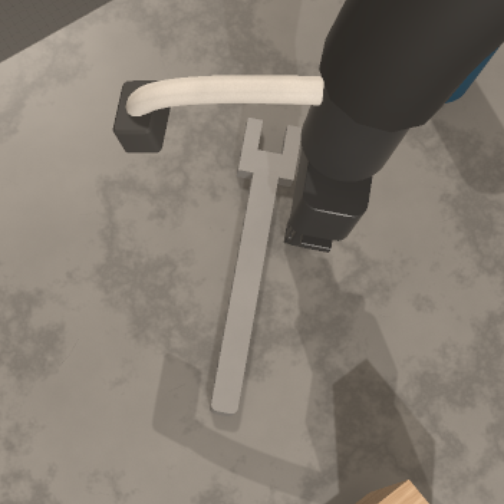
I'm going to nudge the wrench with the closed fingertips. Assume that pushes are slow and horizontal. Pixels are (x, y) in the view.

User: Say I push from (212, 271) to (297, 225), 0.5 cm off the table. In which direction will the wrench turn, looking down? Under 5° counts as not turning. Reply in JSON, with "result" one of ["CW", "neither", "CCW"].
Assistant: {"result": "neither"}

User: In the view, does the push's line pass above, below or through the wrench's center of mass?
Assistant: Through it

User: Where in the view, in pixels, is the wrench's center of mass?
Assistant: (251, 251)

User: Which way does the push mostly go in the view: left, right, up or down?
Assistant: right
